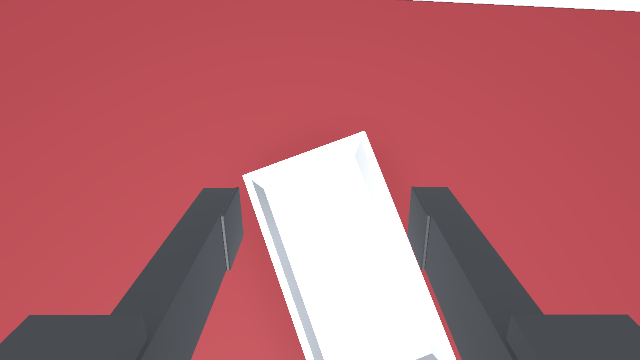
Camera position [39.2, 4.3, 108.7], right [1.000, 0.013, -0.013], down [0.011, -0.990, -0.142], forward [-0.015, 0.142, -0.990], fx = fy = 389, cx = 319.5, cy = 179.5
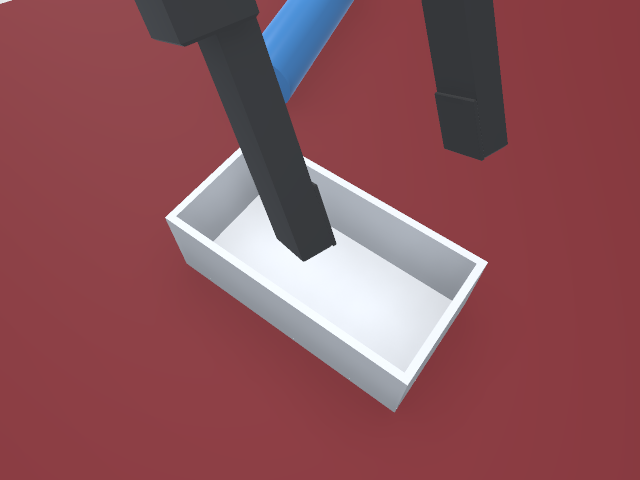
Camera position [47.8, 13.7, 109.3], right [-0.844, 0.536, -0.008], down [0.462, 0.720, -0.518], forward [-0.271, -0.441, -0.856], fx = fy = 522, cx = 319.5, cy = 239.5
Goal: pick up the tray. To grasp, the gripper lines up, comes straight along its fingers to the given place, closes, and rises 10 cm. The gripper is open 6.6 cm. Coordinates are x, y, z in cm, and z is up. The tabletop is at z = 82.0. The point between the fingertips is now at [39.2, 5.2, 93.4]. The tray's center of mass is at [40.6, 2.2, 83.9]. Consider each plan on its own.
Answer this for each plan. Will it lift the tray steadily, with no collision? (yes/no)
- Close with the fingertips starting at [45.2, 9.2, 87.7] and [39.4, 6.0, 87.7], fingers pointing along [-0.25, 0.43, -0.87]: no
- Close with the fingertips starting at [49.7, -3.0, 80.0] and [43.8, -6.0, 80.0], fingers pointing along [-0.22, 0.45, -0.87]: no
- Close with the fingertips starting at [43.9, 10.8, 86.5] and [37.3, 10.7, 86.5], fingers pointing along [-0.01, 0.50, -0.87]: no
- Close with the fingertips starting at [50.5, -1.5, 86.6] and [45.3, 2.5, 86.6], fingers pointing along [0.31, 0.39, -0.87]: no
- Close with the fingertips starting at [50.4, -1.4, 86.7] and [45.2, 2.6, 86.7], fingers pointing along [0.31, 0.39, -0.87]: no
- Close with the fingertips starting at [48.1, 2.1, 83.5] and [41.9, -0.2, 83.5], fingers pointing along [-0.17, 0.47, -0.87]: yes
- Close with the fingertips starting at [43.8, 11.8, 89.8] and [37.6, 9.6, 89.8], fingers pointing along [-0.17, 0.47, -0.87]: no
